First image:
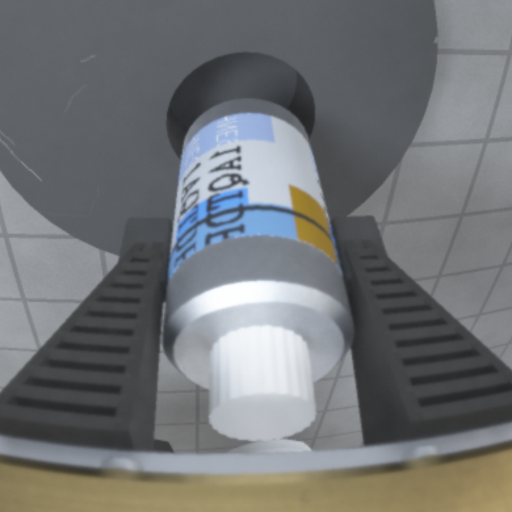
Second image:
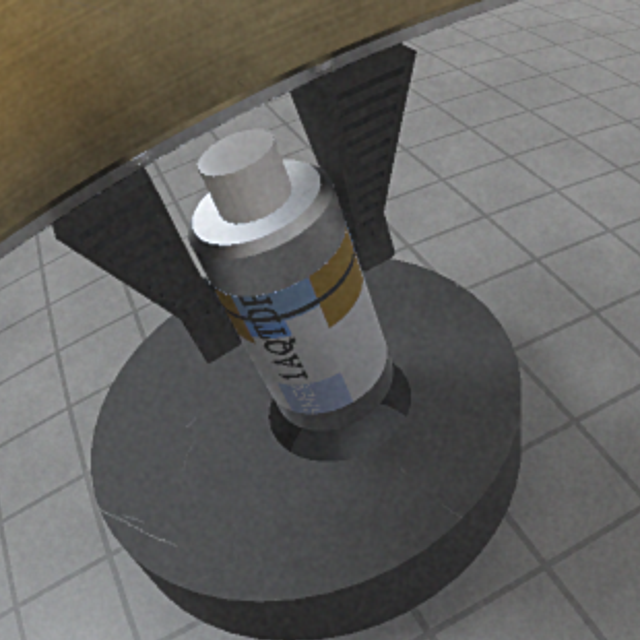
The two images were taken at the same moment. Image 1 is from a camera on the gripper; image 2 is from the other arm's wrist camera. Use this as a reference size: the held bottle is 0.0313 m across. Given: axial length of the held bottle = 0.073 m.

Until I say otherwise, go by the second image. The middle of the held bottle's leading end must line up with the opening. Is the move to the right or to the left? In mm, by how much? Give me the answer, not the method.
Left, 1 mm
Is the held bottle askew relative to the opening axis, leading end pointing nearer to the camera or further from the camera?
Further
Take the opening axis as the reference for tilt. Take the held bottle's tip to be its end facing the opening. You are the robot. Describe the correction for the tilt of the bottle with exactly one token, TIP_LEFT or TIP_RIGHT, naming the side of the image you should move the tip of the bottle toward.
TIP_LEFT
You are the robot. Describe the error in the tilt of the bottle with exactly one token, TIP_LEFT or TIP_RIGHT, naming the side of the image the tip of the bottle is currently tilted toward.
TIP_RIGHT
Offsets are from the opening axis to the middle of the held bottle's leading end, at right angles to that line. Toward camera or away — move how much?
3 mm away from the camera.
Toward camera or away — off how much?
3 mm toward the camera.
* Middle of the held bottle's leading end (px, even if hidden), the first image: (246, 150)
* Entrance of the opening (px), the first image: (242, 122)
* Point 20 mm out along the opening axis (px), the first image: (253, 165)
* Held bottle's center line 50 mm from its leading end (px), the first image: (256, 306)
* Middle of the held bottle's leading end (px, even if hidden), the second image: (336, 385)
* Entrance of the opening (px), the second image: (338, 402)
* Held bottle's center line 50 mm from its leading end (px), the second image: (271, 238)
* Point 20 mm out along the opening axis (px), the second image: (324, 350)
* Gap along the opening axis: 9 mm
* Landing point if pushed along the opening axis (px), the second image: (342, 409)
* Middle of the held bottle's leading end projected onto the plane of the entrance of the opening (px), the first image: (241, 131)
